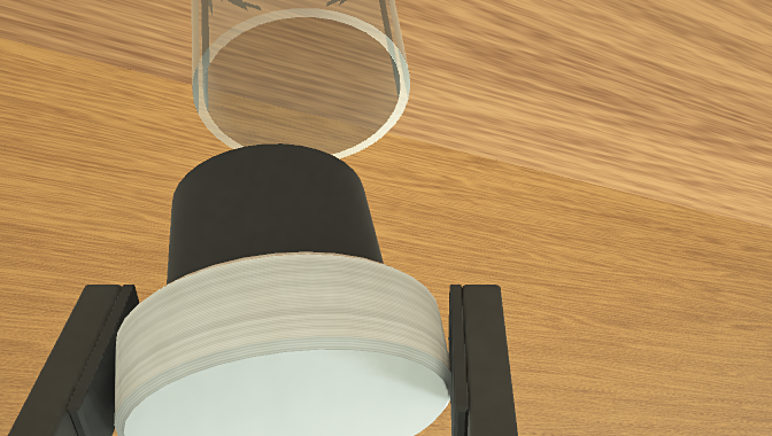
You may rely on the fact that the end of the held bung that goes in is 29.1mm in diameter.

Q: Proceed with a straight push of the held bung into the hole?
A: No. Move the held bung 6.2 mm right and 2.4 mm toward the camera. Then slide it straight in.
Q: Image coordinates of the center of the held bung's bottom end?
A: (270, 205)
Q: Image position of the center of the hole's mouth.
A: (303, 94)
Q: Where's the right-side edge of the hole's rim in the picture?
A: (400, 89)
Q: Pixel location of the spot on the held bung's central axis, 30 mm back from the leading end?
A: (290, 400)
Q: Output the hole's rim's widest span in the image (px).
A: 197 px
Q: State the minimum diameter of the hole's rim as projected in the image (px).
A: 140 px
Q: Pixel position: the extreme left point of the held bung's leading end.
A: (173, 214)
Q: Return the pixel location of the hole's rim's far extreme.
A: (307, 158)
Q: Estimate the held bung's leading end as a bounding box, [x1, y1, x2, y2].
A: [172, 144, 364, 257]
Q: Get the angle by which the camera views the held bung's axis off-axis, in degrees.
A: 54 degrees
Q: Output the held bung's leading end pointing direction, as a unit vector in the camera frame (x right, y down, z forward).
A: [-0.17, -0.85, 0.50]
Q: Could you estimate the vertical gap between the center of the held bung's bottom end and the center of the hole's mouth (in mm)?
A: 18.9 mm
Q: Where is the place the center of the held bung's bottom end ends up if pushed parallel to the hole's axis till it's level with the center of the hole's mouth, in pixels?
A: (263, 107)
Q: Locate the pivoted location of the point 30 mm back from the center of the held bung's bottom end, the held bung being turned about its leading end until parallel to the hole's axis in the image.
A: (284, 399)
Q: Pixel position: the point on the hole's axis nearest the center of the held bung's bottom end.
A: (314, 192)
